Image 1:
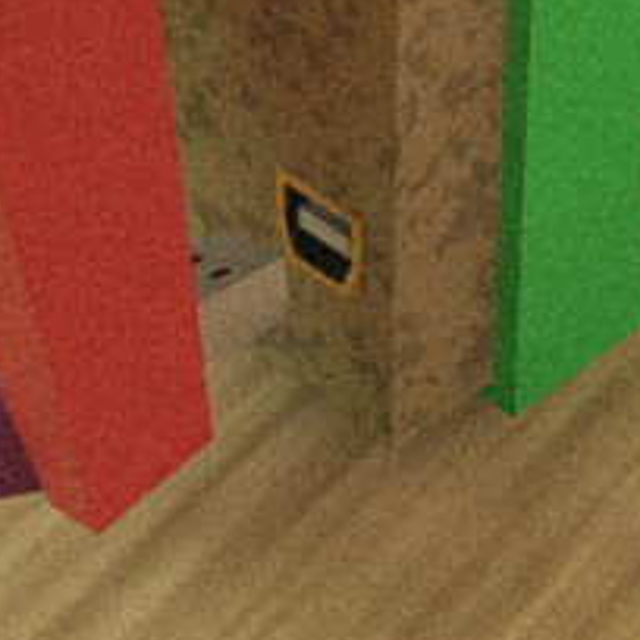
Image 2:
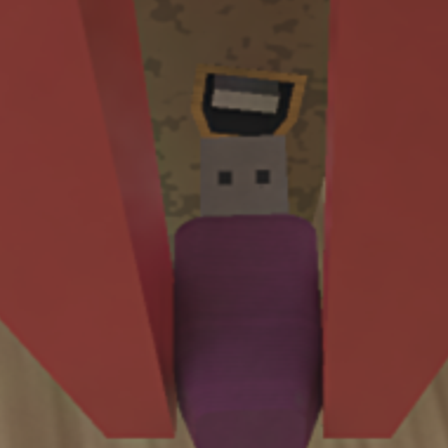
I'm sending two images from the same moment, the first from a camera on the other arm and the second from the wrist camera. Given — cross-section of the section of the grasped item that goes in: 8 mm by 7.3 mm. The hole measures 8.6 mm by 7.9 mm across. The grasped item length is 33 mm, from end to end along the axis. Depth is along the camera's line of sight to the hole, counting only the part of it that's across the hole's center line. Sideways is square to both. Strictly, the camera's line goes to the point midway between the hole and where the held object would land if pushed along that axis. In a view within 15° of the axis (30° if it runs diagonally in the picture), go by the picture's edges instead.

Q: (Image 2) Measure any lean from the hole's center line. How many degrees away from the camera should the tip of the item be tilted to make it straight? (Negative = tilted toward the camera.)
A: -4°

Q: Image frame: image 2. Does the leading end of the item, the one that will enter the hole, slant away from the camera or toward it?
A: away

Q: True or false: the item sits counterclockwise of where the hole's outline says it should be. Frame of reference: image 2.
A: True.

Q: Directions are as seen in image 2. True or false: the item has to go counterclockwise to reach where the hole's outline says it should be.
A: False.
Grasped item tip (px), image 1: (258, 275)
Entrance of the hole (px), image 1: (318, 236)
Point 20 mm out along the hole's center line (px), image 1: (149, 344)
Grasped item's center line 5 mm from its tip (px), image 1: (216, 299)
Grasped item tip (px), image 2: (244, 163)
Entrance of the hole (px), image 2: (245, 107)
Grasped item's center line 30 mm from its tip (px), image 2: (250, 410)
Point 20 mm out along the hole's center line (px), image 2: (246, 266)
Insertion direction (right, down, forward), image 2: [-0.03, -0.88, 0.48]
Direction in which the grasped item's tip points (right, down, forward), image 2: [-0.04, -0.84, 0.54]
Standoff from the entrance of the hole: 0.72 cm
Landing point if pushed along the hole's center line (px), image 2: (243, 108)
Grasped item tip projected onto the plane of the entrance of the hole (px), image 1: (317, 238)
